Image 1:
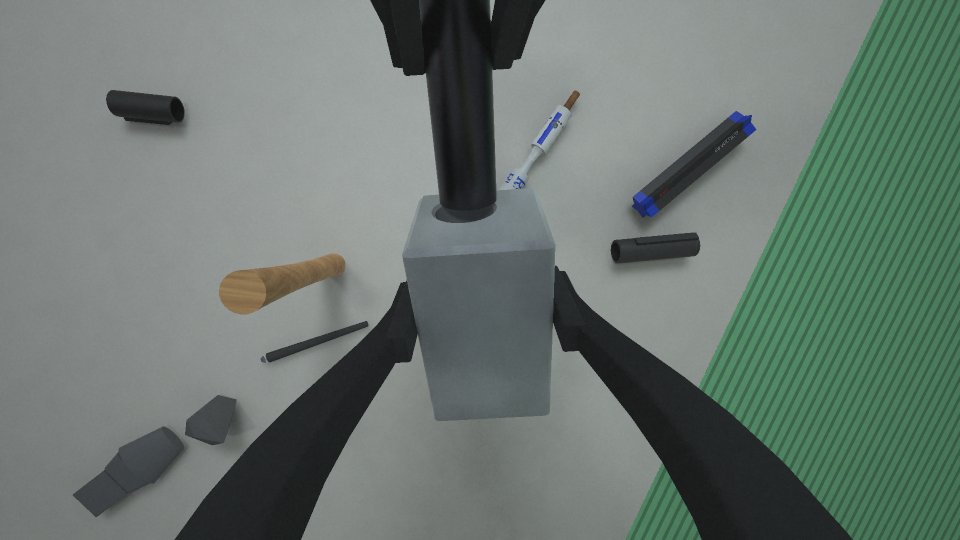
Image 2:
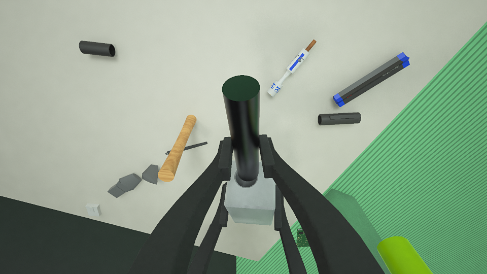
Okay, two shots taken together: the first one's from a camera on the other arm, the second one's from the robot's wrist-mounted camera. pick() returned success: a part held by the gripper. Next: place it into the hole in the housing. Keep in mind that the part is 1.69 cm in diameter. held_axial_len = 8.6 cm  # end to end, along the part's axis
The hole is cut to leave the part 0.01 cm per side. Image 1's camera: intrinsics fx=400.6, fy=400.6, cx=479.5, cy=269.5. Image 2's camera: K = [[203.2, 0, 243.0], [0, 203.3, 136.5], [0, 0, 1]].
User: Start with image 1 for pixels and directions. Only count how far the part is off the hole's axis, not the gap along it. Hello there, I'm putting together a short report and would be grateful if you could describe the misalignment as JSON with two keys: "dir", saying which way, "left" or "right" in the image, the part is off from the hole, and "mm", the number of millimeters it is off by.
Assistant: {"dir": "right", "mm": 1.4}
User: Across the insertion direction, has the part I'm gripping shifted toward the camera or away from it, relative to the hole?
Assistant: It has shifted away from the camera.
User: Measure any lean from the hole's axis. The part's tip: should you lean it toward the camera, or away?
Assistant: away
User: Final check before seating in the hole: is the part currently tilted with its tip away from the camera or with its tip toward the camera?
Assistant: It is tilted with its tip 1.5° toward the camera.
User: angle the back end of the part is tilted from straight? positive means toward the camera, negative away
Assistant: -1.5°
